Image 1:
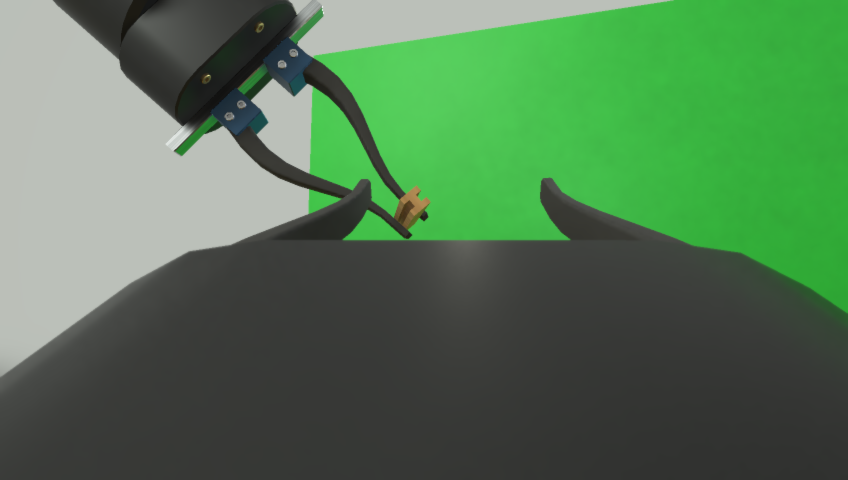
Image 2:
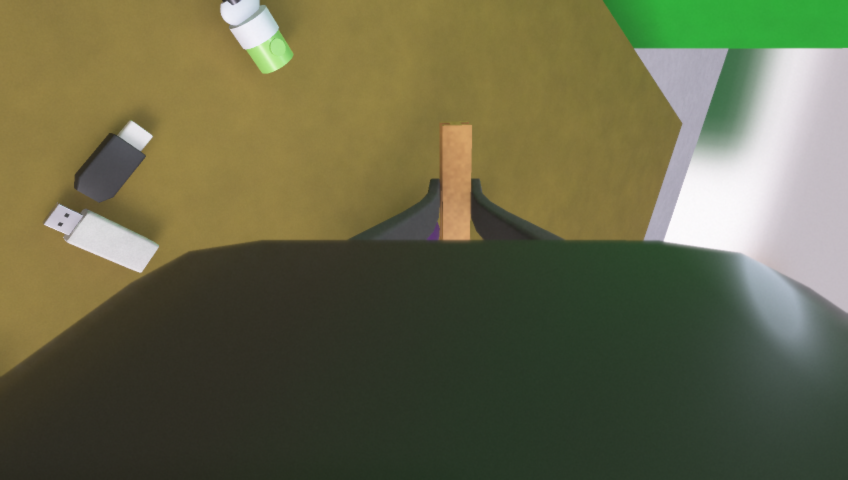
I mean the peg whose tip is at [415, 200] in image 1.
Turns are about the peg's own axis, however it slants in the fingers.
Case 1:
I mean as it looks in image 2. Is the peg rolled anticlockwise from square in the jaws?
Yes
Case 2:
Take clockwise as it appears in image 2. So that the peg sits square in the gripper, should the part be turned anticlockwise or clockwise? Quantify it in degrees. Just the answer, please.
8° clockwise
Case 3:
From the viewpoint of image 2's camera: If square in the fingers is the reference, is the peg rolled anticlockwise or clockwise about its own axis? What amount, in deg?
8° anticlockwise
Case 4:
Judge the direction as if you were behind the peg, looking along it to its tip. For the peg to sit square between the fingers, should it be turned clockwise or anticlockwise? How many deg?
8° clockwise
